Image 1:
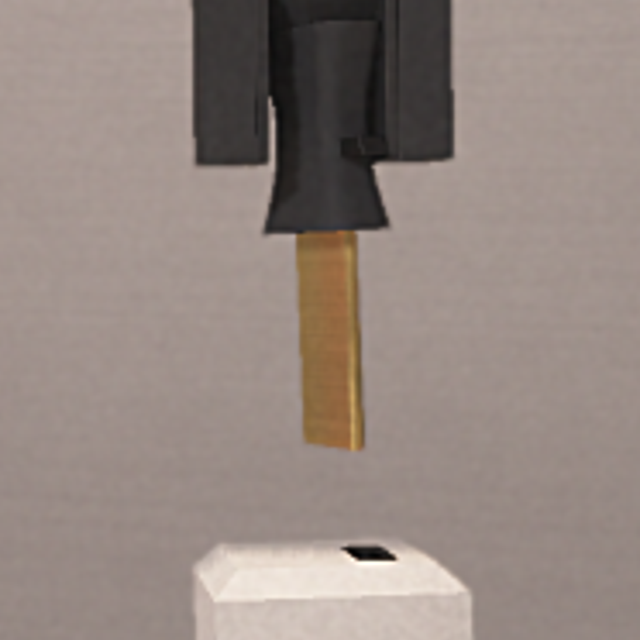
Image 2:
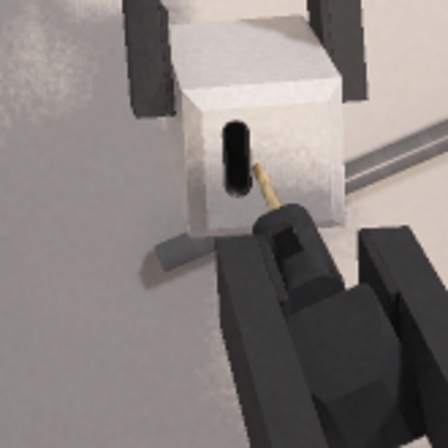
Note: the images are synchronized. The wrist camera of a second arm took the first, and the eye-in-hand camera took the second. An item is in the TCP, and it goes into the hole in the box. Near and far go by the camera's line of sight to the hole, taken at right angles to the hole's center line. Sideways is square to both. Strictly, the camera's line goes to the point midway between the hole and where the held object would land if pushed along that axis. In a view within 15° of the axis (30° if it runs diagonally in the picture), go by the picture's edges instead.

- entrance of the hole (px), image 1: (369, 553)
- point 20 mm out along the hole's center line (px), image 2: (265, 234)
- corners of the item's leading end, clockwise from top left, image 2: (250, 166), (260, 162), (288, 215), (278, 220)
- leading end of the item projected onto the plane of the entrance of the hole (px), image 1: (338, 553)
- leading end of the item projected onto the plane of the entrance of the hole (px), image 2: (257, 160)
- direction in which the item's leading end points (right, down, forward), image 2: [0.02, -0.23, 0.97]
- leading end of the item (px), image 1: (333, 446)
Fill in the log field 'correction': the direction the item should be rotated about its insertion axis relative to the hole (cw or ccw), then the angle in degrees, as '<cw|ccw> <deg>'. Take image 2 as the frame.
cw 23
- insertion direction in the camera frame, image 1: [0.04, 1.00, -0.02]
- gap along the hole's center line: 8.8 mm
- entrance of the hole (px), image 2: (237, 159)
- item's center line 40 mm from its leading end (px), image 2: (346, 369)
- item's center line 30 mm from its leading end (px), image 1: (319, 80)
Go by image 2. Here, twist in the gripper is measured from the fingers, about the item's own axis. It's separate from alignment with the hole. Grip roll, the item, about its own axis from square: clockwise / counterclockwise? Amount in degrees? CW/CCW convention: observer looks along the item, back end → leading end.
counterclockwise, 23 degrees
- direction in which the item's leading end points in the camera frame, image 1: [0.04, 1.00, 0.01]
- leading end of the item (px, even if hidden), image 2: (269, 191)
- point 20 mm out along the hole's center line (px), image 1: (358, 308)
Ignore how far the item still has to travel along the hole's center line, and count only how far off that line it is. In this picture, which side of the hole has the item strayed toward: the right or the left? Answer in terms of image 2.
It has strayed toward the right.
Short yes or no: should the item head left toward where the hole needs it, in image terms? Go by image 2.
Yes
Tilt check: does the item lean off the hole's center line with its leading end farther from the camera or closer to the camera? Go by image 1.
farther
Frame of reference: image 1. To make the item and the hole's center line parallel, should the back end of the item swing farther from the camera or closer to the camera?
farther
